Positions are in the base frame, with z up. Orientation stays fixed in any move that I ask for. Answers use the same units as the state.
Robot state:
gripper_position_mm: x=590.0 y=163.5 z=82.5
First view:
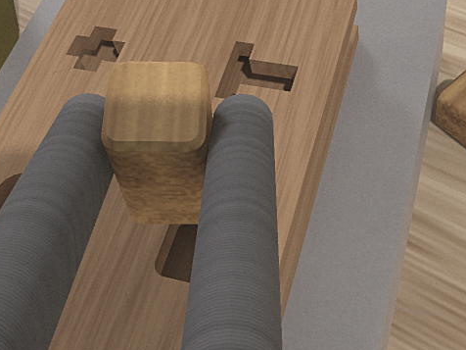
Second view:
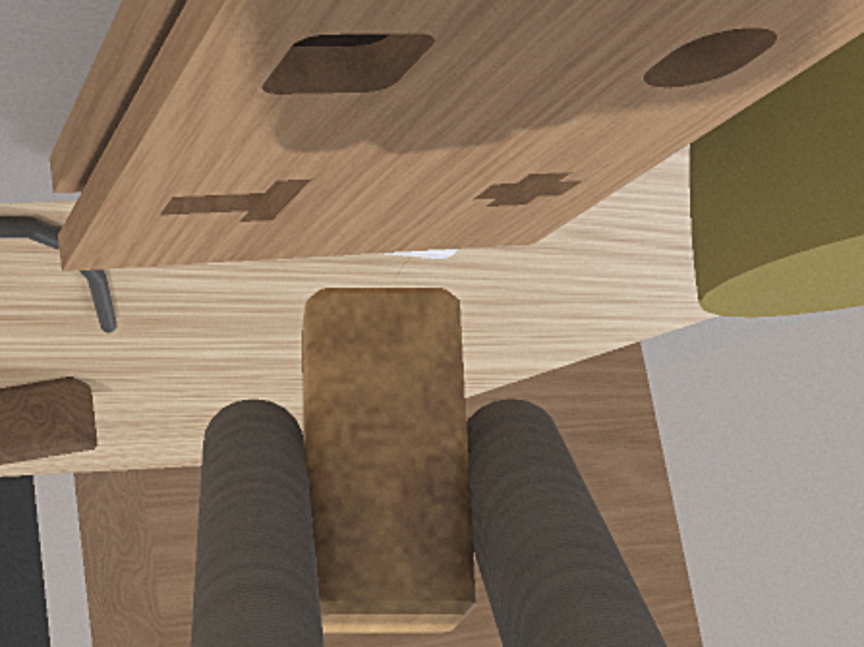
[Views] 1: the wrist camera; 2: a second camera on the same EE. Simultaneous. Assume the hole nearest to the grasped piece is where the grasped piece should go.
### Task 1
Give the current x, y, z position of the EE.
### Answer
x=590.0 y=163.5 z=82.5
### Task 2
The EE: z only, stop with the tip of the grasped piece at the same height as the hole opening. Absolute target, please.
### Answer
x=590.0 y=163.5 z=57.8
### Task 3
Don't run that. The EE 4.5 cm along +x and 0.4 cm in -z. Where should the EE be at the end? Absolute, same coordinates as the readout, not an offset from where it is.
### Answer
x=635.0 y=163.5 z=78.5
